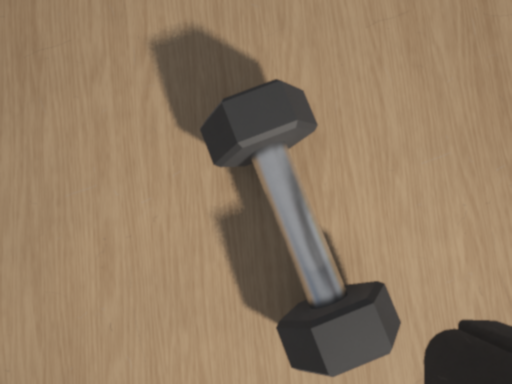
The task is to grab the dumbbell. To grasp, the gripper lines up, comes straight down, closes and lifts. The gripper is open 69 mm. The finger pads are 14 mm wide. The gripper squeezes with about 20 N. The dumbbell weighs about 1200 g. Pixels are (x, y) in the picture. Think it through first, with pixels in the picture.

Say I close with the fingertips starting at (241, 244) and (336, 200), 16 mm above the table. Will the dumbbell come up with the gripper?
Way in: clear.
The fingers overlap it by 27 mm from their tips.
Width at the pads: 24 mm
Once gripped, the pads press on it head-on.
Weight: about 1200 g
Center of mass: (297, 223), 3 mm horizontally from the middle of where it's gripped
The pads can hold that.
Answer: Yes
